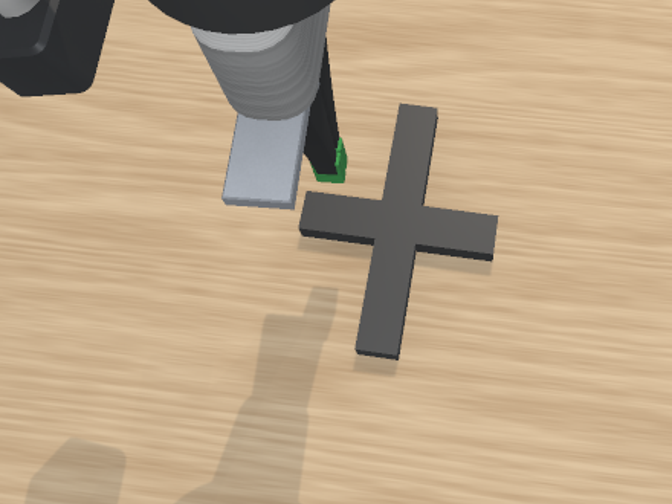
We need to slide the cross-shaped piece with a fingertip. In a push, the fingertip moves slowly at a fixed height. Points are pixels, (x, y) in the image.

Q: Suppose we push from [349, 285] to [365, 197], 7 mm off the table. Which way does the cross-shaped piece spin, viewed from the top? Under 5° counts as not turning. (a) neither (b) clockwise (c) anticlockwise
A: b

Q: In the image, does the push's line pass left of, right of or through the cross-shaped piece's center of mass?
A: Left of it

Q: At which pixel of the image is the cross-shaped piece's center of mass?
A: [399, 226]

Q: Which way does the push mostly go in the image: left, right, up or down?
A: up
